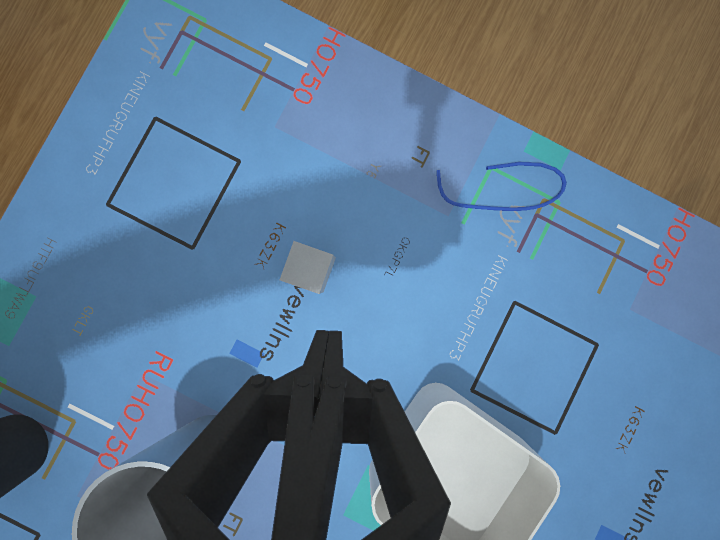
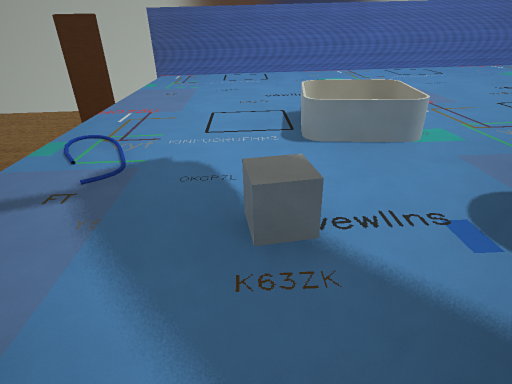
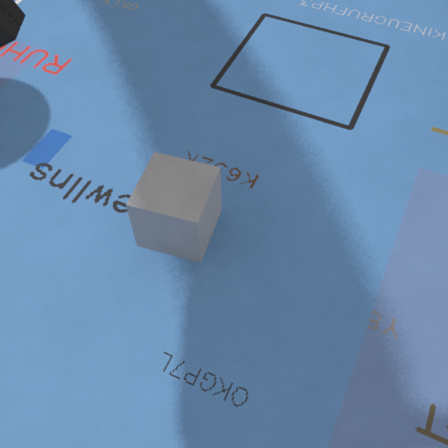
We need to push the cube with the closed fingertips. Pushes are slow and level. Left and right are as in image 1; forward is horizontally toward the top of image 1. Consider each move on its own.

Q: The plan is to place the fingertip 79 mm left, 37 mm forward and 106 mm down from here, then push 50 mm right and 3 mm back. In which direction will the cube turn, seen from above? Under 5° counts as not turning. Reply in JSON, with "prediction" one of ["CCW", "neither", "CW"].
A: {"prediction": "CCW"}

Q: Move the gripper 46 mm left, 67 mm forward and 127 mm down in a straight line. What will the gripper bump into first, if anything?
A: The cube

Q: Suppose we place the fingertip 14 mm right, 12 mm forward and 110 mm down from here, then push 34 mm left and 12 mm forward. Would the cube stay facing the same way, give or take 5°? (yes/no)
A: no

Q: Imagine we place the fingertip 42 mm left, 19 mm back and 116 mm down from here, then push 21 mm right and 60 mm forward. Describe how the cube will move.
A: It slides, and turns counterclockwise by about 25° (seen from above).

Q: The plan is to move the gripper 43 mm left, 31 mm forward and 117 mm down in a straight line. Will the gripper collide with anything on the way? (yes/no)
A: yes
